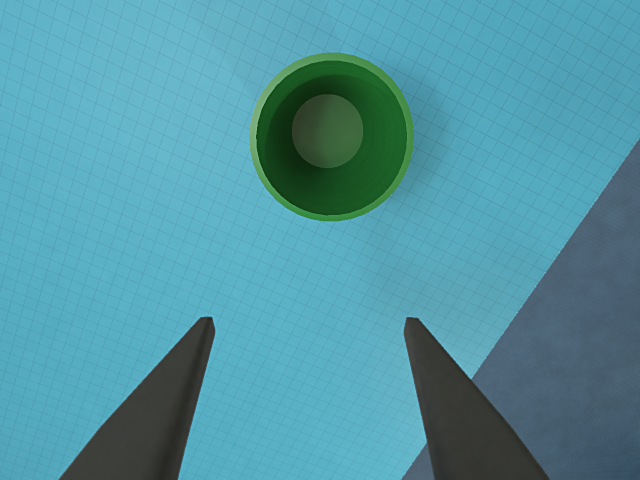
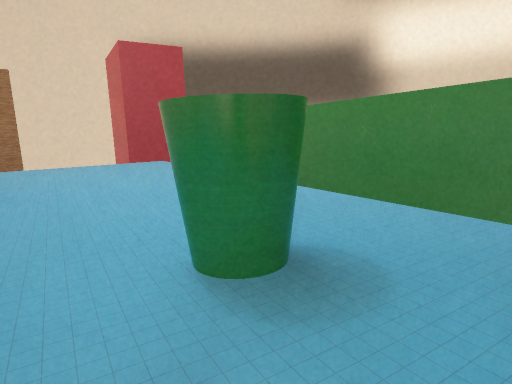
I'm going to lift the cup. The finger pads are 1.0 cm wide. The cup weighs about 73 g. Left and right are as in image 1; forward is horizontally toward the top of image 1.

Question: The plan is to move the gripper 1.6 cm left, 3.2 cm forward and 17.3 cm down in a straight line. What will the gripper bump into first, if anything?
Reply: The cup
